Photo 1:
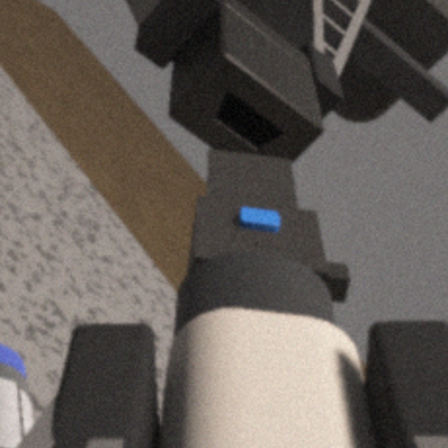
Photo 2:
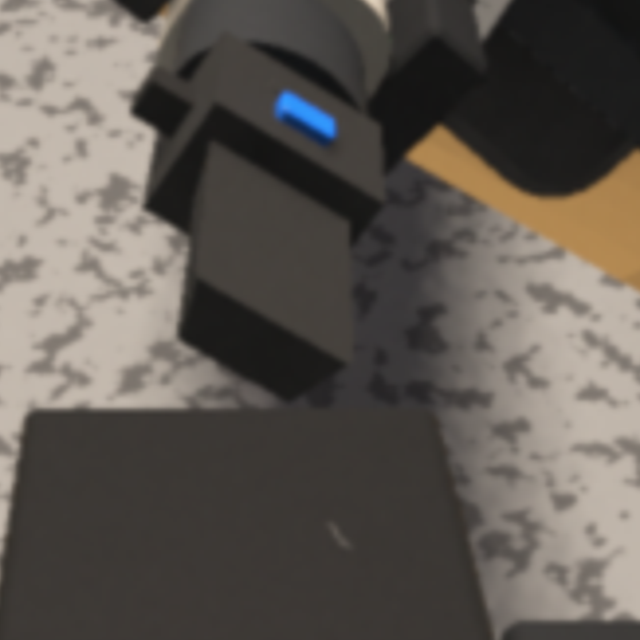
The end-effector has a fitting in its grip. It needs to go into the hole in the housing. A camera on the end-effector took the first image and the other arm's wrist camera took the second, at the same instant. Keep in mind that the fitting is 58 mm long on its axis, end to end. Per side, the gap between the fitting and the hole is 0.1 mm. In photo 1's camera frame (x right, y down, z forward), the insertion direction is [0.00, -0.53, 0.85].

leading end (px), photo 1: (246, 168)
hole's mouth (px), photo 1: (246, 123)
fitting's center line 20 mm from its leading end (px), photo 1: (251, 254)
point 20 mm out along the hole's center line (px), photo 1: (252, 204)
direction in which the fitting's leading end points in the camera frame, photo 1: [0.01, -0.44, 0.90]
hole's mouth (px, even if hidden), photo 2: (229, 521)
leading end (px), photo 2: (254, 347)
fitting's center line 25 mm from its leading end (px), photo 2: (266, 150)
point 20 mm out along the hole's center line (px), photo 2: (220, 327)
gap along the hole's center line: 1.51 cm
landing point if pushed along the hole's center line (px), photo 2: (266, 498)
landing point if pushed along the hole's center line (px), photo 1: (243, 110)

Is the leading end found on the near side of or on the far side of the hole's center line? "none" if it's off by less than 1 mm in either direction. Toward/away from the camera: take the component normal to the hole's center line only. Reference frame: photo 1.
near side

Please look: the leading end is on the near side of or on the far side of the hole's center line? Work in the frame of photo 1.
near side

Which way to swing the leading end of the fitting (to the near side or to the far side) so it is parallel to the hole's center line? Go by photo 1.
near side

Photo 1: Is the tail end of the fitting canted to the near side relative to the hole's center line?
yes

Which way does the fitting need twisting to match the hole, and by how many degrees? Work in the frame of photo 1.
Clockwise, 31.8°

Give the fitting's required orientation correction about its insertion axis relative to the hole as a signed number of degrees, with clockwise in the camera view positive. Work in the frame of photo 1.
31.8°

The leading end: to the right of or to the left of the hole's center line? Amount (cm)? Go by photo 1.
0.03 cm left

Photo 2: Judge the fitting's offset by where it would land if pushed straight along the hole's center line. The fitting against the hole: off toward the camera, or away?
toward the camera
